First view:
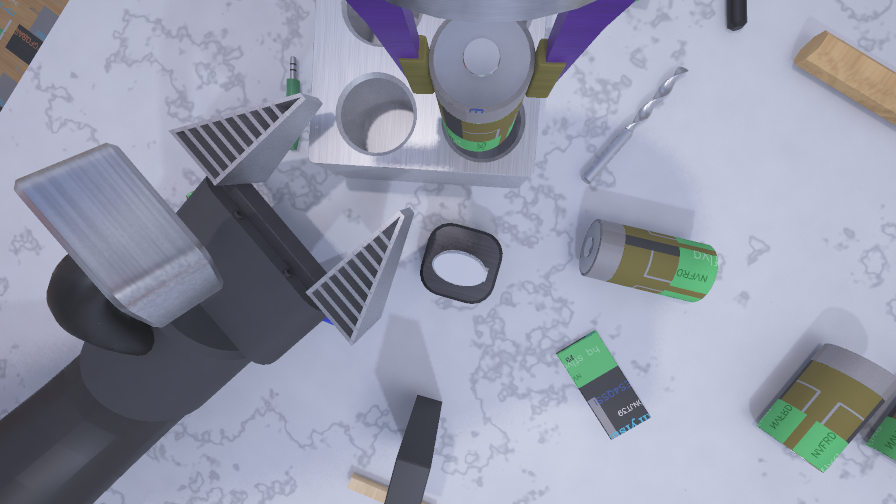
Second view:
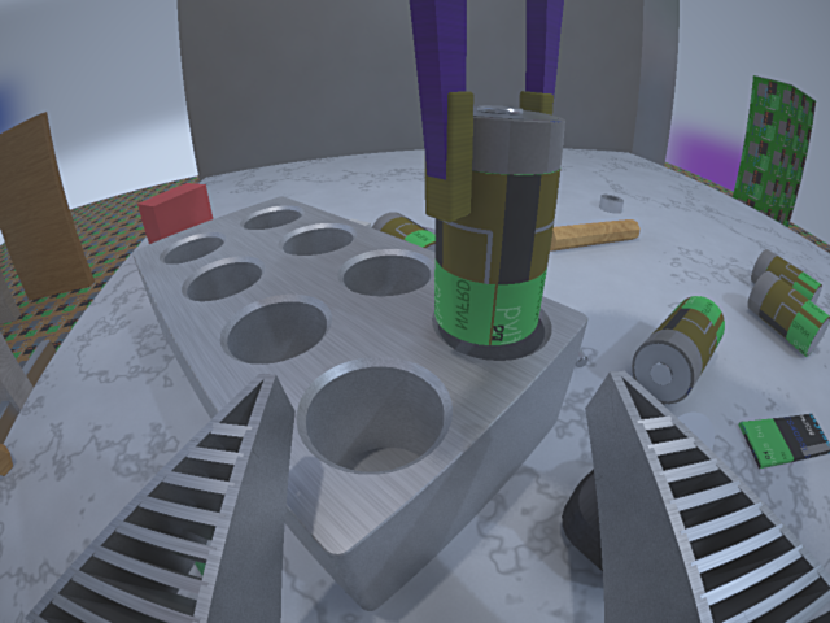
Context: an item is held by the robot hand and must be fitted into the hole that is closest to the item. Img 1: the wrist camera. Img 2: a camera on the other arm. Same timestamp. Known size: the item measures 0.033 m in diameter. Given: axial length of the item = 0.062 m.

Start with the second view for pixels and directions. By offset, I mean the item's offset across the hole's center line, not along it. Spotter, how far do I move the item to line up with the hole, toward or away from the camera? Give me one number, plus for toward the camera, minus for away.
-1.5 mm
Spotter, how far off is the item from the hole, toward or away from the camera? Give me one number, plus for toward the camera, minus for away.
+1.5 mm
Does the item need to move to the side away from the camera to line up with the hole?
Yes
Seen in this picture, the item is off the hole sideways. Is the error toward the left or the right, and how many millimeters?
Toward the left, 2.2 mm
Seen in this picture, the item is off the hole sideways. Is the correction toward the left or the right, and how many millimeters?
Toward the right, 2.2 mm
